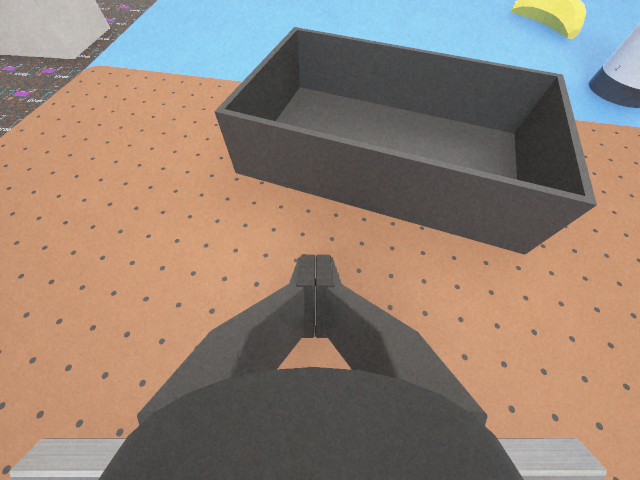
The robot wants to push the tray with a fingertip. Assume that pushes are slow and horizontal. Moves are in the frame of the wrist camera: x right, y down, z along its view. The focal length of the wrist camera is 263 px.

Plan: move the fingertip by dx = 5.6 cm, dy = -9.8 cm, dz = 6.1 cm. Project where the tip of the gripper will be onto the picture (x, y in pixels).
(395, 128)

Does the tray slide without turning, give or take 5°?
Yes
